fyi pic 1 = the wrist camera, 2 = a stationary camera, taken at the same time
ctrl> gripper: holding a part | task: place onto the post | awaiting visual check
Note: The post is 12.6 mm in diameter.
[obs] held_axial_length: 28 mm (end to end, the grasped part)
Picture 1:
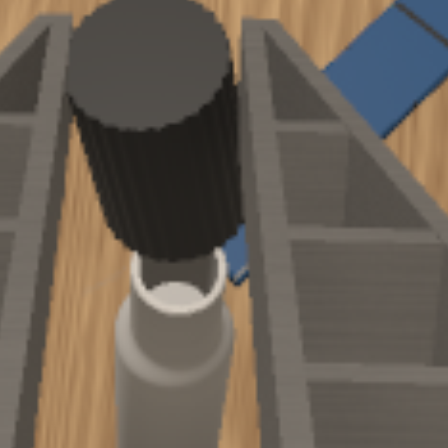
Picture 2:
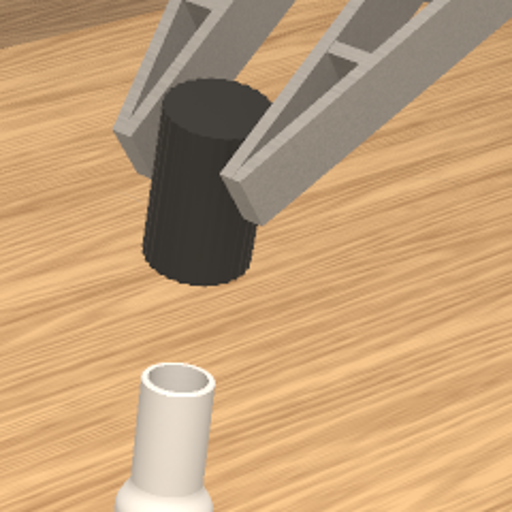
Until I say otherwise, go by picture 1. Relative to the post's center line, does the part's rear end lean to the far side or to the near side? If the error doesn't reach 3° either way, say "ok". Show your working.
Bottom at (176, 194)
20 mm back along its center line: (154, 99)
If it were straight, that would be at (181, 119)
The difference has a component of 19.4 px to the far side
At about 8.34 px/mm, that's 19.4 / 8.34 = 2.3 mm
Its rear end leans asin(2.3 / 20) = 7° that way, so its bottom points to the near side
=> far side

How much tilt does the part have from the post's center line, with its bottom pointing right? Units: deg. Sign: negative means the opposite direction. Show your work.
Bottom at (176, 194)
20 mm back along its center line: (154, 99)
If it were straight, that would be at (181, 119)
The difference has a component of 27.5 px left
At about 9.23 px/mm, that's 27.5 / 9.23 = 3.0 mm
Its rear end leans asin(3.0 / 20) = 9° that way, so its bottom points right
=> 9

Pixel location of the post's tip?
(178, 267)

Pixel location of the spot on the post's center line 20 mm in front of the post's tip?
(183, 205)

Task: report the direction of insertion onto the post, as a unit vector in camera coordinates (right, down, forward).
[0.02, 0.49, 0.87]

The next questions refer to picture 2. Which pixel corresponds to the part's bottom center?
(196, 254)

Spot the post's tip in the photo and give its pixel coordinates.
(178, 378)

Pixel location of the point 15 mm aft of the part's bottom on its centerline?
(208, 177)

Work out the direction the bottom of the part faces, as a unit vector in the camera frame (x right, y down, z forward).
[-0.07, 0.74, 0.66]

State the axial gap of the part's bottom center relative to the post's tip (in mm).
23.2 mm

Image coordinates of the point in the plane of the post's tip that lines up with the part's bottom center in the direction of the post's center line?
(182, 380)

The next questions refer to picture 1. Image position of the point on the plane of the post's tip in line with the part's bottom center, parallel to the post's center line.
(172, 267)
